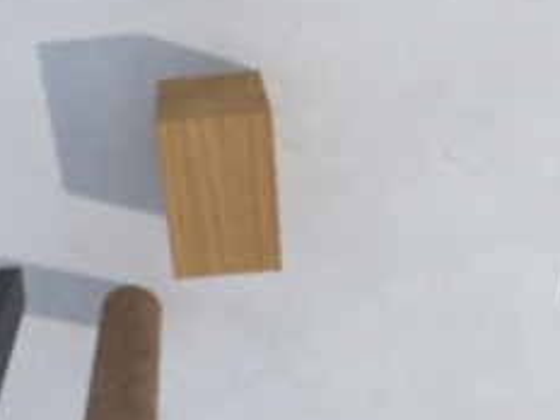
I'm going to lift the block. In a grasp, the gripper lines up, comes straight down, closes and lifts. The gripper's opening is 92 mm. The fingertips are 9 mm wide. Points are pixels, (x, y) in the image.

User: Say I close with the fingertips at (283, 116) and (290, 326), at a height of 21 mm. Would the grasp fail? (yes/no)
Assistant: yes
